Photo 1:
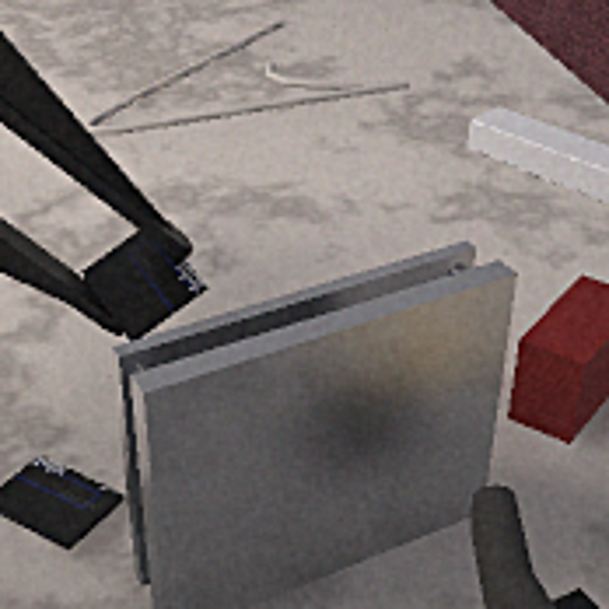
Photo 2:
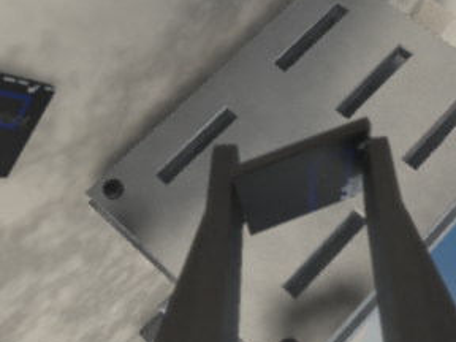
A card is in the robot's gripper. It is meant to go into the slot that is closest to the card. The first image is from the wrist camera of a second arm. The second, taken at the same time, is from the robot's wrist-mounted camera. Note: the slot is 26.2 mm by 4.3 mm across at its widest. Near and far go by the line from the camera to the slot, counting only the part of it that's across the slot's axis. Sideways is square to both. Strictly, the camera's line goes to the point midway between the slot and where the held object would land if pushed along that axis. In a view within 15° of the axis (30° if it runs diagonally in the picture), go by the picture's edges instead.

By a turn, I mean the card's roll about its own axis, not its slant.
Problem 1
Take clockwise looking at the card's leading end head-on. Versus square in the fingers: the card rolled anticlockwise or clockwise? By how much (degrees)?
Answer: clockwise, 19 degrees

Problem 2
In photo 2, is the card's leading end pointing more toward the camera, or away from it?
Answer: away

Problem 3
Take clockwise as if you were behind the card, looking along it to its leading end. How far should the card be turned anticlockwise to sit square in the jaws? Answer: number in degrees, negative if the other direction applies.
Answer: -19

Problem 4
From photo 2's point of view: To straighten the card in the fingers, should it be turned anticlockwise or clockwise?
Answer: clockwise
